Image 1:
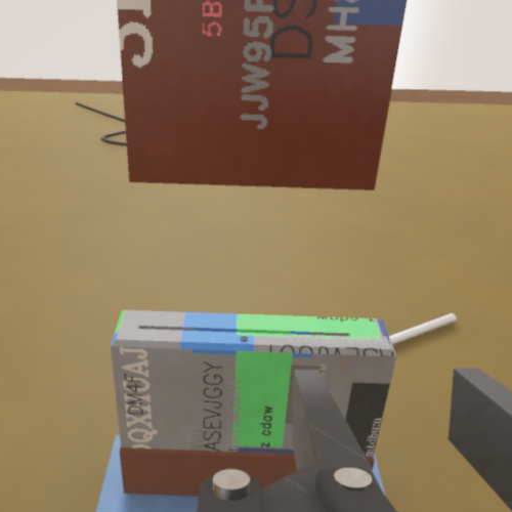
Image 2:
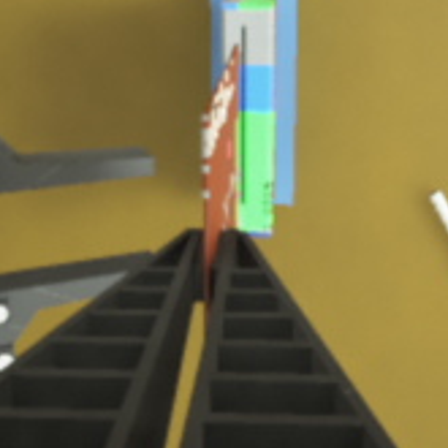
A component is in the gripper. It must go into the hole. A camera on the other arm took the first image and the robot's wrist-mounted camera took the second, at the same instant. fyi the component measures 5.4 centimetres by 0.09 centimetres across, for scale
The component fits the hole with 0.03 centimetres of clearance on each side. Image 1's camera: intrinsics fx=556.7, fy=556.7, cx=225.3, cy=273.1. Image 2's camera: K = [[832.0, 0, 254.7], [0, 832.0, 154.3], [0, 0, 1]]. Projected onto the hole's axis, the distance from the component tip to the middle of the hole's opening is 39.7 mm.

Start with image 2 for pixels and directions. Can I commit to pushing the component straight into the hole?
Yes. It's lined up and straight, so guide it straight in.
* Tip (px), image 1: (251, 186)
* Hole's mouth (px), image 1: (244, 330)
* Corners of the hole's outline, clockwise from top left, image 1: (141, 325), (346, 332), (347, 336), (140, 328)
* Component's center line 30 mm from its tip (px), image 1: (258, 40)
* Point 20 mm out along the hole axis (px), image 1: (247, 263)
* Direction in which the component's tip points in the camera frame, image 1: [-0.02, 0.86, 0.52]
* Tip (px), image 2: (236, 151)
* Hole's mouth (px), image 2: (243, 118)
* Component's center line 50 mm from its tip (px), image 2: (222, 214)
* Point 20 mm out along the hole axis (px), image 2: (239, 133)
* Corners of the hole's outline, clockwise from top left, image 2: (241, 28), (246, 28), (245, 202), (240, 202)
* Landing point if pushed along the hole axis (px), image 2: (243, 118)
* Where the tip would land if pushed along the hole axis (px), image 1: (244, 330)
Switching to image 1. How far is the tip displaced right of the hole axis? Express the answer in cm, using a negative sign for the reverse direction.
0.0
